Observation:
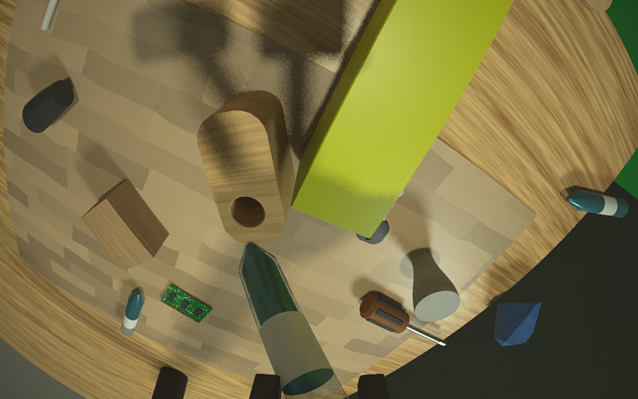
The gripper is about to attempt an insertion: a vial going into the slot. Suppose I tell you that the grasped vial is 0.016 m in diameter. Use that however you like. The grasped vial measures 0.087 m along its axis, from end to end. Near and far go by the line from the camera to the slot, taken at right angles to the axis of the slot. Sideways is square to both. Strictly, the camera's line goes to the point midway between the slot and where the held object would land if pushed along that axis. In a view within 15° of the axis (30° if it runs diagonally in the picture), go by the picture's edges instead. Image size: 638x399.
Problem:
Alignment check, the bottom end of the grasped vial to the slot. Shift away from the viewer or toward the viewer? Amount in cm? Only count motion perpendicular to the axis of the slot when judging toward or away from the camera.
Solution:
0.12 cm toward

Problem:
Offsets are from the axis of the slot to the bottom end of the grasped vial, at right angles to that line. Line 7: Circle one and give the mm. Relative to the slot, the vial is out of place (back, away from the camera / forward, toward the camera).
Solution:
Back, away from the camera, 1.2 mm

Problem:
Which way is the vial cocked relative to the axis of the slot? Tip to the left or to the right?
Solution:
left

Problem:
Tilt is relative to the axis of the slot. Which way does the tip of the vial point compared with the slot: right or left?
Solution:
Left
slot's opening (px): [246, 212]
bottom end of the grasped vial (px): [249, 244]
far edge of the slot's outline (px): [242, 225]
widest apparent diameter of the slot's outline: 35 px
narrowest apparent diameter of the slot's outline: 28 px
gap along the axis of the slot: 1.96 cm
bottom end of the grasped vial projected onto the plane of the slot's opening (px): [258, 218]
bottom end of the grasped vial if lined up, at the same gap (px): [236, 237]
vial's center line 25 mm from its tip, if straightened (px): [235, 287]
